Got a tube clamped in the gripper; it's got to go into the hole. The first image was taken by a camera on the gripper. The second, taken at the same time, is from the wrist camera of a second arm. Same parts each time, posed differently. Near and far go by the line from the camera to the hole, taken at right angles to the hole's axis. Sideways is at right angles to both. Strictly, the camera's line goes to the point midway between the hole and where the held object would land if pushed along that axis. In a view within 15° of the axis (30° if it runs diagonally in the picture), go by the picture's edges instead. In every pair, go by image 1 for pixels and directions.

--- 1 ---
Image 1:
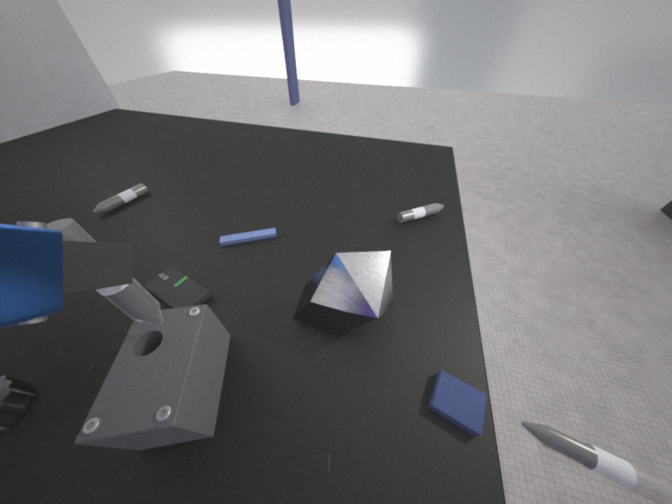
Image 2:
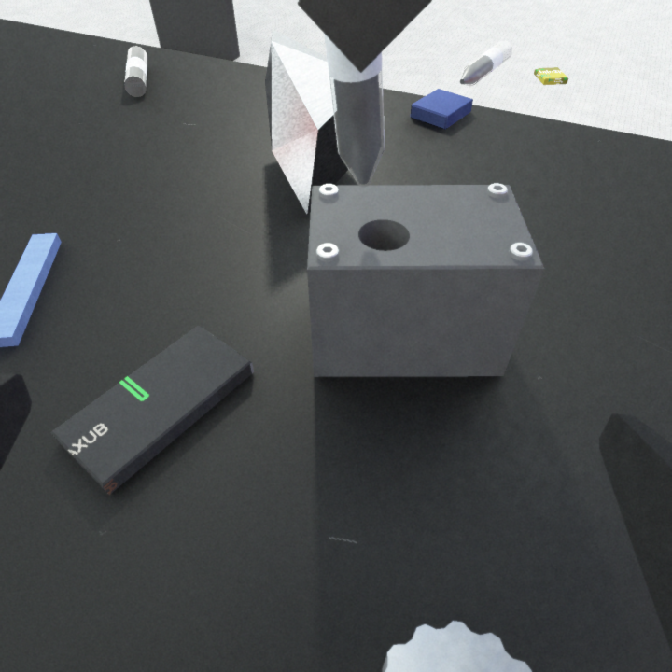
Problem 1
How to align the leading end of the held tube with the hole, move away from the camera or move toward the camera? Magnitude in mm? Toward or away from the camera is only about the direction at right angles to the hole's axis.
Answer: away, 4.3 mm
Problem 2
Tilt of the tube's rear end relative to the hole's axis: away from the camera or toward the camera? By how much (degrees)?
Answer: away, 8°
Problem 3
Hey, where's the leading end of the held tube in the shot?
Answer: [159, 322]
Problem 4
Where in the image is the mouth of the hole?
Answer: [147, 342]

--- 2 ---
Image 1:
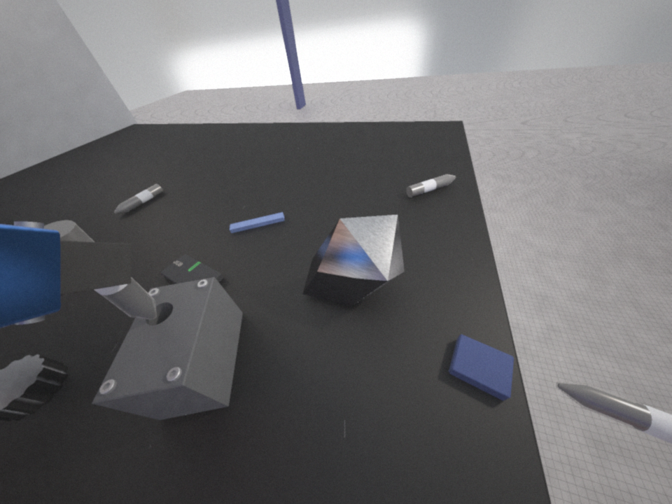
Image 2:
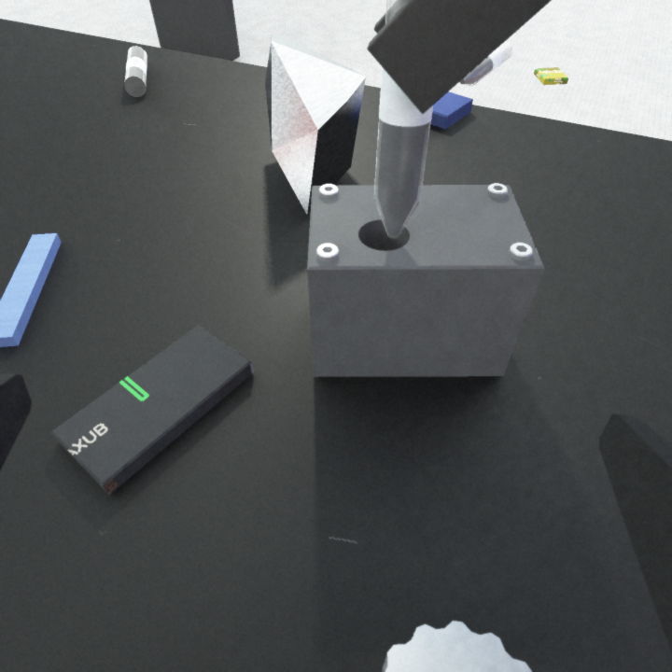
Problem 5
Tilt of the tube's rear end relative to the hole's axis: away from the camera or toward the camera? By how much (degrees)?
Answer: toward, 6°
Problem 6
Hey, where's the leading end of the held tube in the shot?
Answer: [153, 317]
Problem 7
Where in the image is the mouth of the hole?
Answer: [159, 313]

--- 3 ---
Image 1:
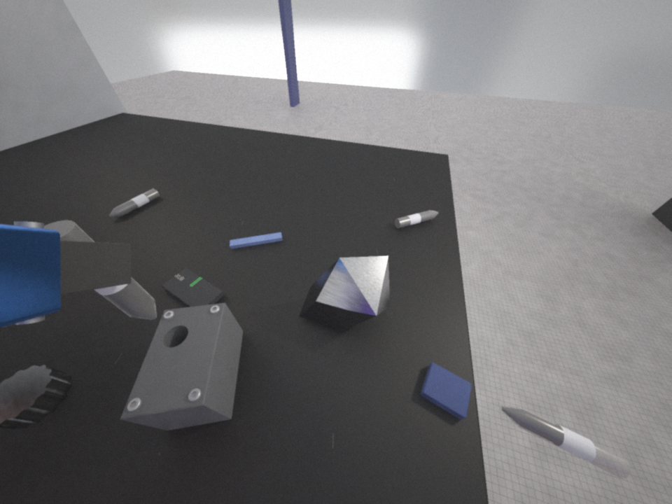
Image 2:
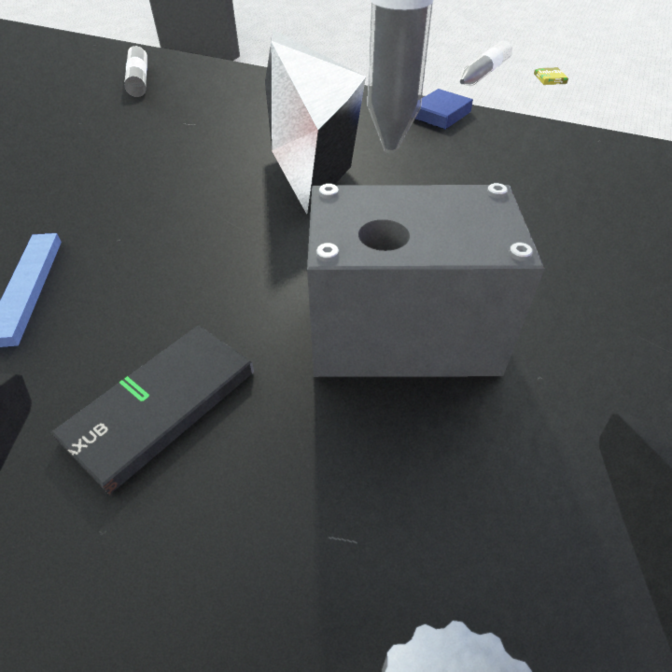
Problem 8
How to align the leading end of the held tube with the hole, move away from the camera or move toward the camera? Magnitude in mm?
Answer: 0.0 mm
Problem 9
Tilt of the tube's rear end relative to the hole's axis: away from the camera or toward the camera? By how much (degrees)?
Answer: 0°
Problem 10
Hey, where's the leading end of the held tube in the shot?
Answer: [153, 317]
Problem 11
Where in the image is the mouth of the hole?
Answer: [175, 336]
